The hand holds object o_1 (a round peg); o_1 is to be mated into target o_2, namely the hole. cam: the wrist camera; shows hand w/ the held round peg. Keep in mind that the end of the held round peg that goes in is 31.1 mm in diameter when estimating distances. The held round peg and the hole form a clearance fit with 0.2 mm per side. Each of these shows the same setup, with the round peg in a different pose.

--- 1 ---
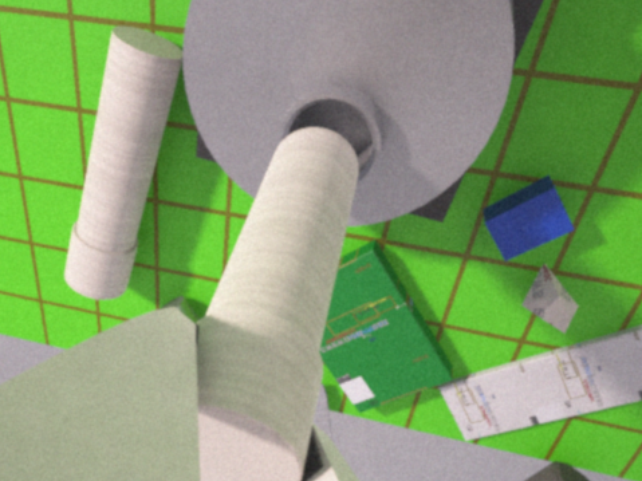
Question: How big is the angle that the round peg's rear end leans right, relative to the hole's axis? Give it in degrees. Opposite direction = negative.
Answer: 3
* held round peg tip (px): [314, 170]

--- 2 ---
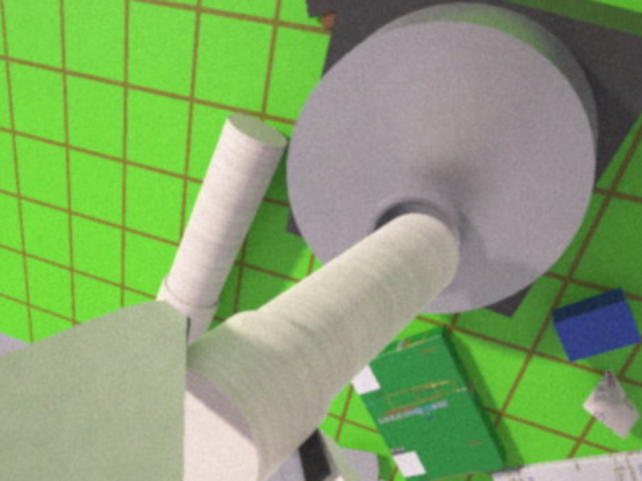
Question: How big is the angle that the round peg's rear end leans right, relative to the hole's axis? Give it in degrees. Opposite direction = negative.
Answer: -12
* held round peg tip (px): [415, 256]

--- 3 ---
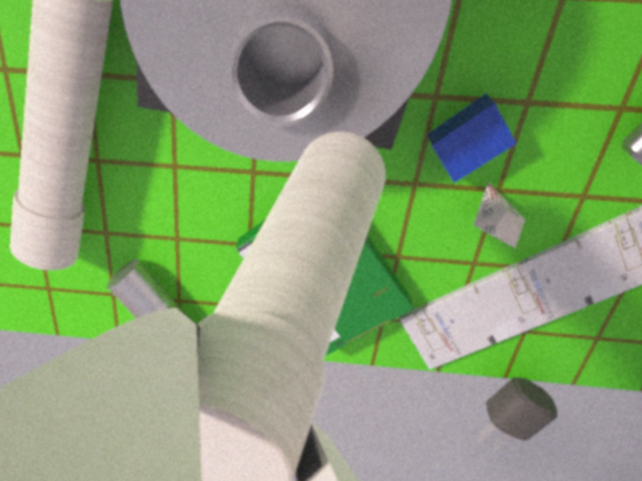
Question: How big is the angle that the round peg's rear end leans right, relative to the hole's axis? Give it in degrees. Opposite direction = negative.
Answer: -12
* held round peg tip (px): [341, 175]

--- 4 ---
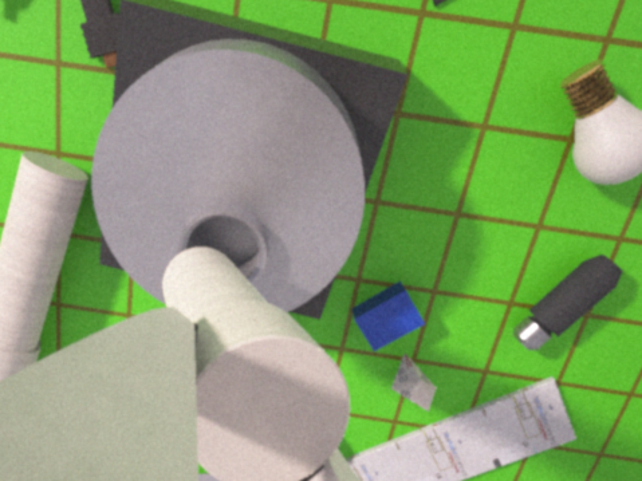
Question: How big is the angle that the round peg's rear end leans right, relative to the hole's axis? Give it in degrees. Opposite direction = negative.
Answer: 10
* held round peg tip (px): [201, 285]
